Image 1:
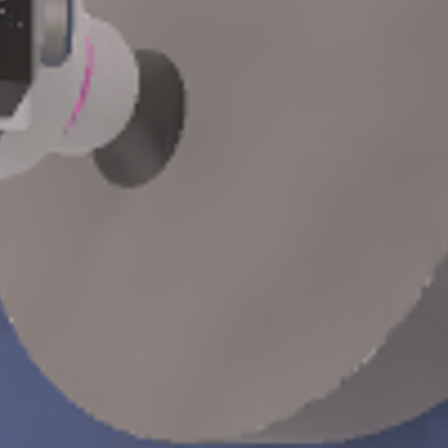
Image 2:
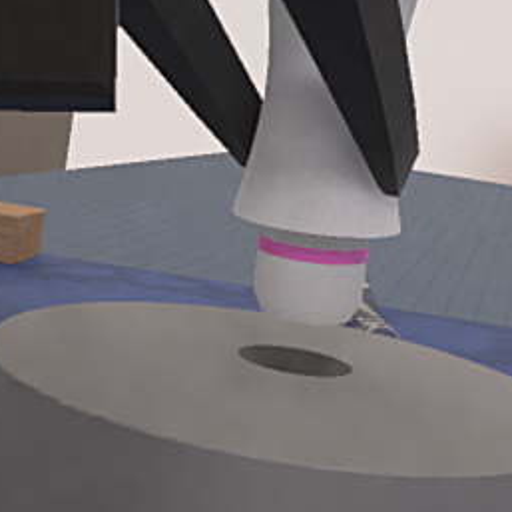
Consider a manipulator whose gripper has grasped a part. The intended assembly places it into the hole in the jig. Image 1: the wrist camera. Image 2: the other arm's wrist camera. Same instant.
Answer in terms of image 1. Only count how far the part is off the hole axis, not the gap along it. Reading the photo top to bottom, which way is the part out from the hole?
Toward the top
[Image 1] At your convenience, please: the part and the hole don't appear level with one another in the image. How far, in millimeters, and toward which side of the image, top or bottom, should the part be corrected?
Toward the bottom, 2.6 mm
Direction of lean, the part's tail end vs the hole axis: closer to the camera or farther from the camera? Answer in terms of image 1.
Closer
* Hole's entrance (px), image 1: (135, 118)
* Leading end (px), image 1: (98, 92)
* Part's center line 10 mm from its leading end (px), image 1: (48, 78)
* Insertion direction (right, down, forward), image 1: [0.78, 0.09, 0.62]
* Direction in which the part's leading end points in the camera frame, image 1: [0.74, 0.09, 0.67]
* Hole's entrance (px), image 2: (294, 360)
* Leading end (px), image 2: (305, 312)
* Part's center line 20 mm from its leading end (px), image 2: (317, 206)
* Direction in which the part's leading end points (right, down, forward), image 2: [-0.11, 0.99, 0.07]
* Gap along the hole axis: 9.6 mm
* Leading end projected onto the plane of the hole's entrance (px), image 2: (297, 364)
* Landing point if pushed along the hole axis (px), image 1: (144, 103)
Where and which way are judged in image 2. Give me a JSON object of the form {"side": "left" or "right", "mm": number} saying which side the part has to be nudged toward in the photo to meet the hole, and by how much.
{"side": "left", "mm": 0.7}
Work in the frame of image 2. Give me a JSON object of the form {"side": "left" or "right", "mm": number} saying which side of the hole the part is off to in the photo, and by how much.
{"side": "right", "mm": 0.7}
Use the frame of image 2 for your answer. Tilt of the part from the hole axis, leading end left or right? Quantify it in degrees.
2° right
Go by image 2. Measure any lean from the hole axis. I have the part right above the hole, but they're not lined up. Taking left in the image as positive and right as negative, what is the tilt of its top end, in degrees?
2°
